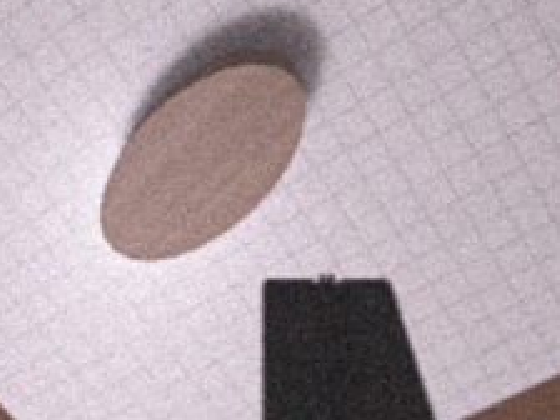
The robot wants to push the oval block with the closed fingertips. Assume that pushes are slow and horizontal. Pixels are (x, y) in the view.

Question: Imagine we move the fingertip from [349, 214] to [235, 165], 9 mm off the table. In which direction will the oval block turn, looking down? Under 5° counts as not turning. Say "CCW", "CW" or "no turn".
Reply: no turn
